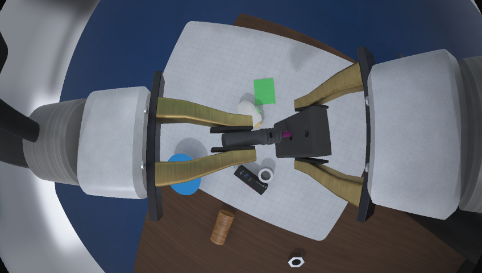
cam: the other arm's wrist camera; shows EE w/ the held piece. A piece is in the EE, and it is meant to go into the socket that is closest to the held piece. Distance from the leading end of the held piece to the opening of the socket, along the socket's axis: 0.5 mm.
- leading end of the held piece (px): [289, 133]
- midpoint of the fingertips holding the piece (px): [252, 138]
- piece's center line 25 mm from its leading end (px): [264, 136]
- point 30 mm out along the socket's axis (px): [256, 138]
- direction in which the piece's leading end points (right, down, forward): [0.92, -0.09, 0.38]
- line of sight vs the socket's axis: 59°
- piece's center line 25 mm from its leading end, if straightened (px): [261, 134]
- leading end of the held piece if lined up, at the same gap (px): [290, 137]
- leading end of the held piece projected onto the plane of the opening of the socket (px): [290, 133]
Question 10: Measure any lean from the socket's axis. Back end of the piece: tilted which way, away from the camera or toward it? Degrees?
Toward the camera, 9°
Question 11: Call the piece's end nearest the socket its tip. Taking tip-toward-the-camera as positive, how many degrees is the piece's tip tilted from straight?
-9 degrees
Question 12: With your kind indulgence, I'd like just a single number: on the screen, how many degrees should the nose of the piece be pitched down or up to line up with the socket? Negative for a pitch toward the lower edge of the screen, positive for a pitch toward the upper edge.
-4°
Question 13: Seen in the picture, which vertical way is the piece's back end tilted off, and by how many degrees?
Down, 4°
